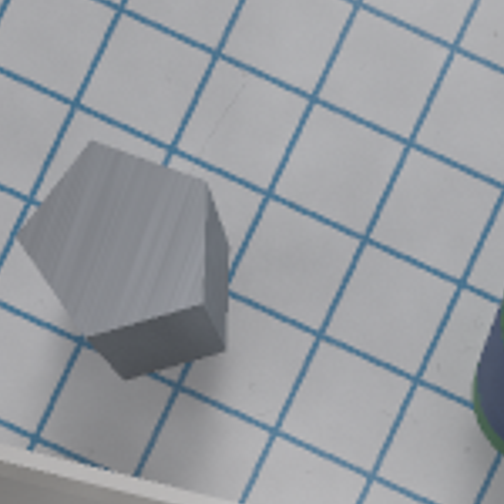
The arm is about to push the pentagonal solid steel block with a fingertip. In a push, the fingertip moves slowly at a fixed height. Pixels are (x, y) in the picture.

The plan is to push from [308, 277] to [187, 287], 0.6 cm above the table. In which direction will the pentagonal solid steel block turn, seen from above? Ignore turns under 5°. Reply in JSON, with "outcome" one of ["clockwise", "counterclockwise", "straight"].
{"outcome": "straight"}
